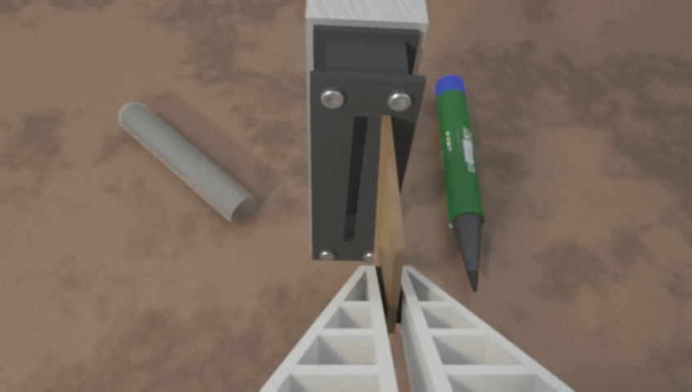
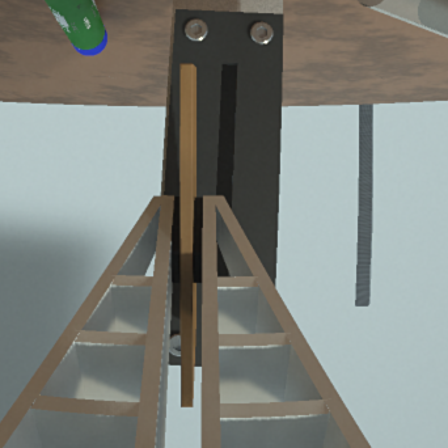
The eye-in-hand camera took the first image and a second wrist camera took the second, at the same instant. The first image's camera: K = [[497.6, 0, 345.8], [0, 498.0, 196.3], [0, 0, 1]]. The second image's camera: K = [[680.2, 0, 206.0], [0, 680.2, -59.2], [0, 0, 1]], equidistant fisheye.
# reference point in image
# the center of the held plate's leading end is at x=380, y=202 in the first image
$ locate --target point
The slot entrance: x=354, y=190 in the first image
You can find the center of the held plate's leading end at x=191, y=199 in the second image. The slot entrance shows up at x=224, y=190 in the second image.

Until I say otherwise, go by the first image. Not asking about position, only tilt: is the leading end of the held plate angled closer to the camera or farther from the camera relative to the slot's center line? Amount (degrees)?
farther, 11°

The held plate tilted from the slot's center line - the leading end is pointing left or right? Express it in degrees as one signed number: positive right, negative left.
-1

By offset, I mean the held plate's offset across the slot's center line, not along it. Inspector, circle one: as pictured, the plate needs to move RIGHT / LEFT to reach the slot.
Left

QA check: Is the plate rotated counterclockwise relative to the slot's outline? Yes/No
Yes

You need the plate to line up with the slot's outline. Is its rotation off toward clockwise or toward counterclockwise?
It's off toward counterclockwise.

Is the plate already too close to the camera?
Yes

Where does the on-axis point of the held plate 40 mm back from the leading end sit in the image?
x=388, y=321

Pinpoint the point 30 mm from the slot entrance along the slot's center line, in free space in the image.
x=354, y=280

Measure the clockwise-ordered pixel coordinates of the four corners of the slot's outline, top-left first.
x=354, y=116, x=369, y=116, x=354, y=243, x=343, y=243

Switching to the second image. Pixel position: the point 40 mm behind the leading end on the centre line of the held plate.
x=186, y=240

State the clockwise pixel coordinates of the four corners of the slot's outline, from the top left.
x=222, y=62, x=237, y=63, x=226, y=319, x=209, y=319

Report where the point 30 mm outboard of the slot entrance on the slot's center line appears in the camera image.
x=229, y=186

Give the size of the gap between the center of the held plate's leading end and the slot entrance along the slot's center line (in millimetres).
5.9 mm

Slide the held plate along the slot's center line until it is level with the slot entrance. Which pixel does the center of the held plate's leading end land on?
x=191, y=199

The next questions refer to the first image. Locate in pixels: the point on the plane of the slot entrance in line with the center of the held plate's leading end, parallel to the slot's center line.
x=379, y=186

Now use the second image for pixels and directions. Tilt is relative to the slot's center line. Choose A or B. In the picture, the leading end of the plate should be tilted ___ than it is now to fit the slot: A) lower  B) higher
A

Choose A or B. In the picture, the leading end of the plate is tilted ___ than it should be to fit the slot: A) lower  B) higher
B
